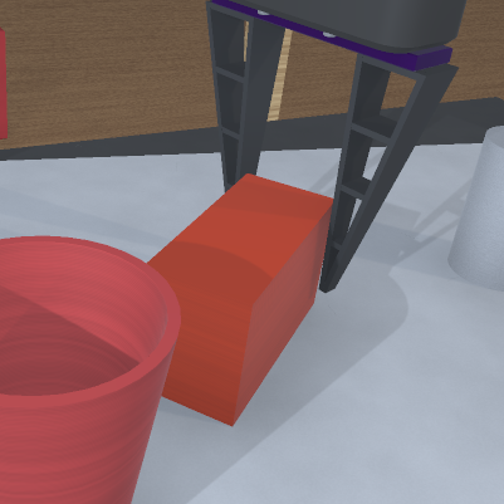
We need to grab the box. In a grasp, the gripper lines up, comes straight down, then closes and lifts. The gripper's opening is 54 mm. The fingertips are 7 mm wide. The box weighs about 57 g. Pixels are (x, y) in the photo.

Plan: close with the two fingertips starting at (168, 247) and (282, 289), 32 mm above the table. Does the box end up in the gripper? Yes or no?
No
